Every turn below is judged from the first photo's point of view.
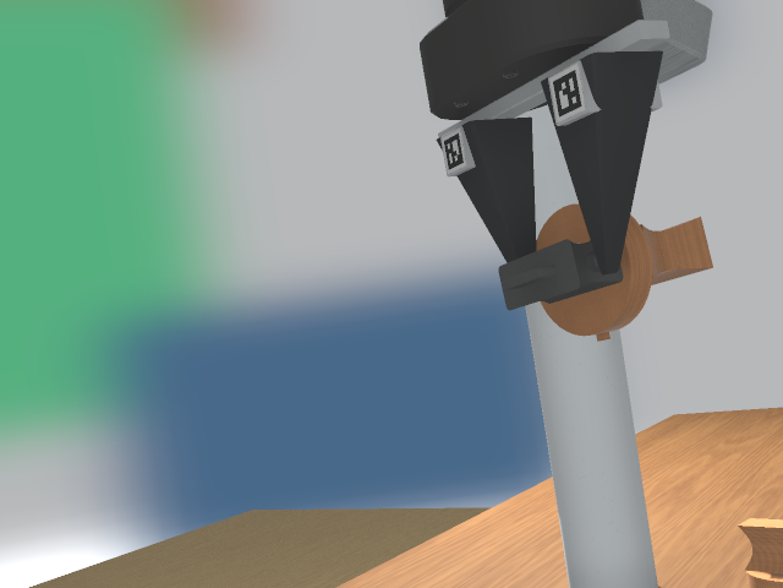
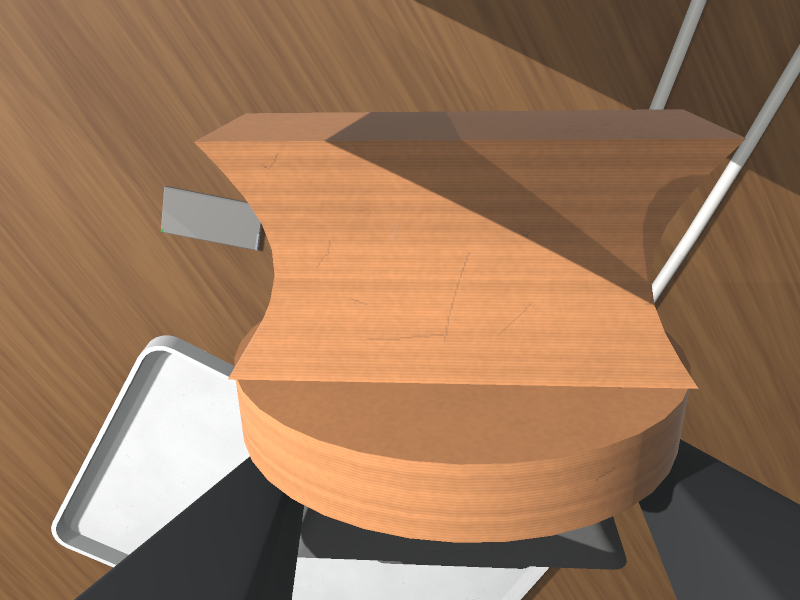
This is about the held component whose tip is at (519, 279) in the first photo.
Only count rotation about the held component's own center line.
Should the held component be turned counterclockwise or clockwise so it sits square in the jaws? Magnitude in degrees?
5° clockwise
